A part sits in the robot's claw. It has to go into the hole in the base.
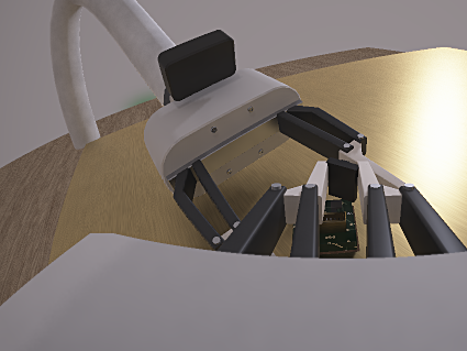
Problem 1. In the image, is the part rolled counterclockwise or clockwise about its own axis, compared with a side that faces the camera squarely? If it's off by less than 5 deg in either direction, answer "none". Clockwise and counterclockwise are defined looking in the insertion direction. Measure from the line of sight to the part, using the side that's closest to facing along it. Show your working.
Across its leading end, its midline runs from (330, 192) to (355, 200)
Square to the camera, that would run from (328, 196) to (356, 196)
So it's rolled about 25° clockwise
Final answer: clockwise
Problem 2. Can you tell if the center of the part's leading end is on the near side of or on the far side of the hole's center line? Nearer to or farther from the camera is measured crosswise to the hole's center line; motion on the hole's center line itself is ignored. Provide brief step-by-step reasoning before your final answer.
Leading end at (342, 196), hole at (328, 217)
Gap along the axis ≈ 6.8 mm
Pushed straight in, it lands at (343, 203)
Its miss has a component of 12.3 px to the far side
Scale that way ≈ 1.17 px/mm
Offset = 12.3 / 1.17 = 10.5 mm
Final answer: far side
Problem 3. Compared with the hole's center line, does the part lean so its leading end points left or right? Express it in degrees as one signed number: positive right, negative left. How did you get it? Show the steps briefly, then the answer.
Leading end at (342, 196)
20 mm back along its center line: (342, 171)
If it were straight, that would be at (341, 172)
The difference has a component of 1.7 px right
At about 1.7 px/mm, that's 1.7 / 1.7 = 1.0 mm
Its back end leans asin(1.0 / 20) = 3° that way, so its leading end points left
Final answer: -3
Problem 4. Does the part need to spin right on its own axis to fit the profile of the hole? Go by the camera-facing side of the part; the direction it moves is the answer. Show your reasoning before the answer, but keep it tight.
Across its leading end, its midline runs from (330, 192) to (355, 200)
Matched to the hole, that would run from (328, 197) to (356, 195)
So it's rolled about 30° left
Final answer: yes
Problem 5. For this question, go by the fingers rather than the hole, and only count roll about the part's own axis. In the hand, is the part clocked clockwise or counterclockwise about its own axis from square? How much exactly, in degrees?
clockwise, 26 deg
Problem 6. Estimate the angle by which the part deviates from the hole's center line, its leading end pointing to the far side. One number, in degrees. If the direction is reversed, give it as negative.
-4
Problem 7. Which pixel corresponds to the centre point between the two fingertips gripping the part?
(342, 172)
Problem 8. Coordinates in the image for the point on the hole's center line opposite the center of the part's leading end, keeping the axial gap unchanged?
(327, 210)
